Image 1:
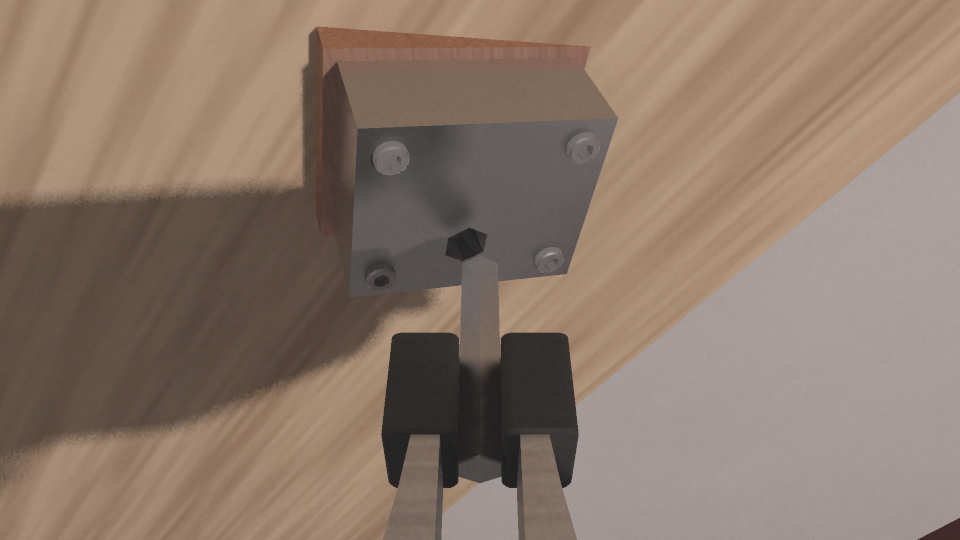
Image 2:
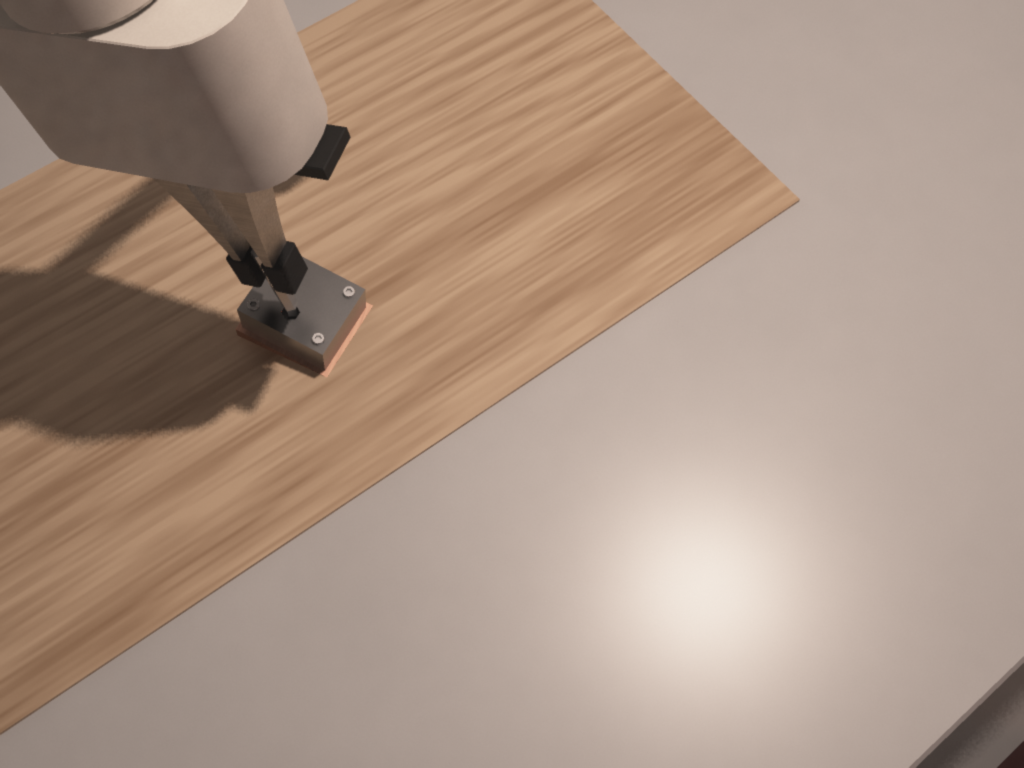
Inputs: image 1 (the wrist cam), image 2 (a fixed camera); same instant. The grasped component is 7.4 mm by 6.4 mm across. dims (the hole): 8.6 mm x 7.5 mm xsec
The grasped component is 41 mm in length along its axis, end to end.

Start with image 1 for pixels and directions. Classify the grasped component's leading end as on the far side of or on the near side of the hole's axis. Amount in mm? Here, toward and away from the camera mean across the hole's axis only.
0 mm

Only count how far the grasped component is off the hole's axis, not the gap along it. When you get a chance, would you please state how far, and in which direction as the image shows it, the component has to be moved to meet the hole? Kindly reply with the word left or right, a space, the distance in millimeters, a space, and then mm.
left 1 mm

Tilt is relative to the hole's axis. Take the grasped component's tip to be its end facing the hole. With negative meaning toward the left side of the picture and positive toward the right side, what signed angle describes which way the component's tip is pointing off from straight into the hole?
+15°

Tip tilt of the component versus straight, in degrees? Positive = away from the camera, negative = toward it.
+8°

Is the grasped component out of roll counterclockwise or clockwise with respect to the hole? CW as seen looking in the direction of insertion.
counterclockwise

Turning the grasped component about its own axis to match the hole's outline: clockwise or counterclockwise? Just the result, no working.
clockwise
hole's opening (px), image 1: [466, 245]
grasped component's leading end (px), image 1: [480, 270]
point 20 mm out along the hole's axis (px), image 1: [498, 325]
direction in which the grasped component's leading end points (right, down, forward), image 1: [0.00, -0.69, 0.72]
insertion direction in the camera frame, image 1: [-0.28, -0.70, 0.65]
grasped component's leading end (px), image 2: [290, 304]
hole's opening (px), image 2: [290, 312]
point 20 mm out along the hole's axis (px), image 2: [286, 292]
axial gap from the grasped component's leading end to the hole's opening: 7 mm
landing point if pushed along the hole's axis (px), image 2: [292, 311]
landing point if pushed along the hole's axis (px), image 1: [469, 242]

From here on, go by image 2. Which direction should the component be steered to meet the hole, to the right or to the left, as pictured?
It should be steered to the left.

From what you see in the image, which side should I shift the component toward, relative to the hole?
The left
